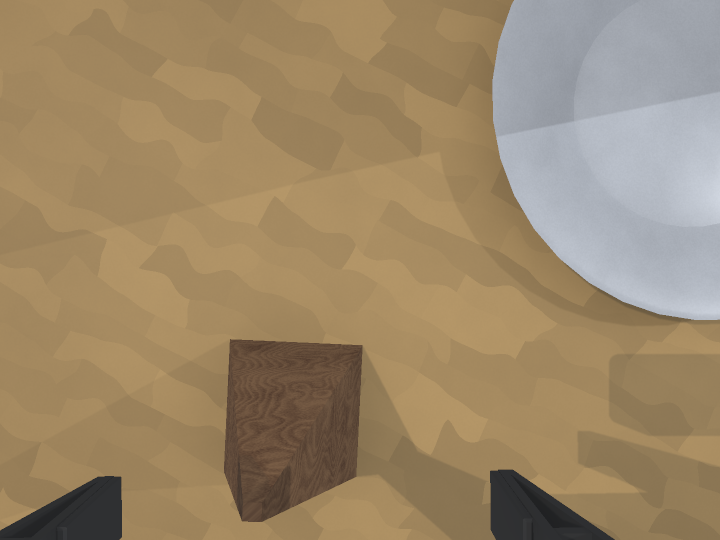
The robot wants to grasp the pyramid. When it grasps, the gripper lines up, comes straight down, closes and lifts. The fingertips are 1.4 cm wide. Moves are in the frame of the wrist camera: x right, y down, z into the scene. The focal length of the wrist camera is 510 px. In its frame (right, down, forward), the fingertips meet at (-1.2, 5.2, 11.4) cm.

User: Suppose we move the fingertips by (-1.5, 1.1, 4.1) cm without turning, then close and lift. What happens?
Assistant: It's held firmly, and lifts cleanly.

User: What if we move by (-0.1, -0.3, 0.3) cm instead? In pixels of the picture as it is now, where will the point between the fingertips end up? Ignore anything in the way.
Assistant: (305, 484)

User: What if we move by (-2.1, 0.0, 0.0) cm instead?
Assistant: (215, 502)

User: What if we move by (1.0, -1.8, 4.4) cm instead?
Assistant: (353, 380)
